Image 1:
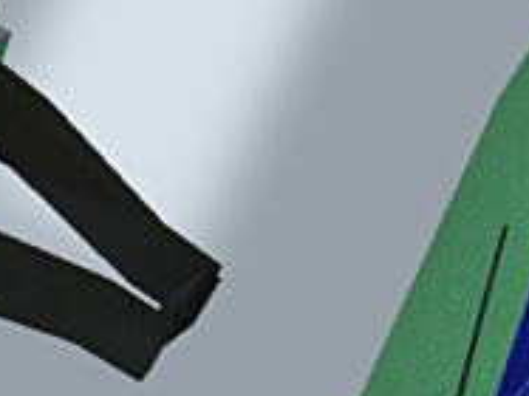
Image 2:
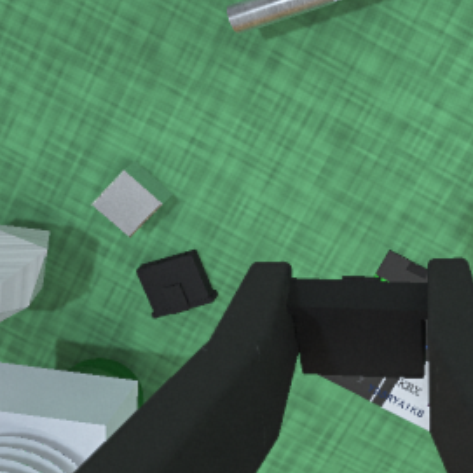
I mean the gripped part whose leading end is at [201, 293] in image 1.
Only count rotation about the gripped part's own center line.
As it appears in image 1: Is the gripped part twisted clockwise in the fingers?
No
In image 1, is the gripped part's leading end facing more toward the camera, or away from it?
Toward
